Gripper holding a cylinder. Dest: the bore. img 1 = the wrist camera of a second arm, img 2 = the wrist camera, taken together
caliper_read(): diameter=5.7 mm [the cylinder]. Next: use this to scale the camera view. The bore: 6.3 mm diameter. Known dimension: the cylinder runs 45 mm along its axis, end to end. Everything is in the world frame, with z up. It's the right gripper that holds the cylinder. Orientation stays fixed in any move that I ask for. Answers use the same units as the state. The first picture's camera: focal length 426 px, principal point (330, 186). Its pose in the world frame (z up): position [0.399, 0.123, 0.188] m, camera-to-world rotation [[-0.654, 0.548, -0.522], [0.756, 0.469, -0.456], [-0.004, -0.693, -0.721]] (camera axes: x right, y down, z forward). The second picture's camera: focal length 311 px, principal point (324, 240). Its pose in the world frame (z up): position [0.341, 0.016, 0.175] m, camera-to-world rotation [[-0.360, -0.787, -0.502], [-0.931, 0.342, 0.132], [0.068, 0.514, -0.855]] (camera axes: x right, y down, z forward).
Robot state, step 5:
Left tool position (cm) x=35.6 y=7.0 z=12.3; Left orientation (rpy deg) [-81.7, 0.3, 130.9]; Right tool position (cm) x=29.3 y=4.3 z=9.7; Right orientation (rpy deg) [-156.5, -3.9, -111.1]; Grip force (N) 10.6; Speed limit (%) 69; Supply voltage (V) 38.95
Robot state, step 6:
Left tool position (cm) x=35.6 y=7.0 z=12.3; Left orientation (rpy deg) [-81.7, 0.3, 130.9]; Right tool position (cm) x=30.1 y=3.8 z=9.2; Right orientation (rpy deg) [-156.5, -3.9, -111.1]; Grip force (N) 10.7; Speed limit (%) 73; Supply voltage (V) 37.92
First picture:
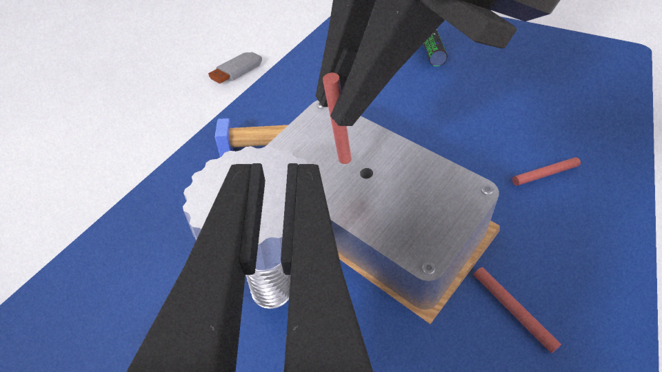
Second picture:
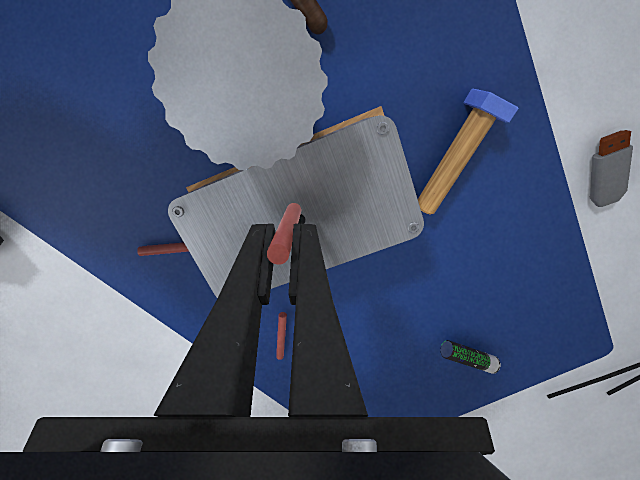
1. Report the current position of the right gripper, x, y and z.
x=30.1 y=3.8 z=9.2
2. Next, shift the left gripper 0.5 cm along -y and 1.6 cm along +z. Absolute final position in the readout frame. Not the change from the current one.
x=35.6 y=6.5 z=13.9
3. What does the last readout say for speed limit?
73%
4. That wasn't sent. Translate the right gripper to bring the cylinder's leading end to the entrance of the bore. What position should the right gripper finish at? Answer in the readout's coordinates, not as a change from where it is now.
x=28.9 y=4.1 z=7.6
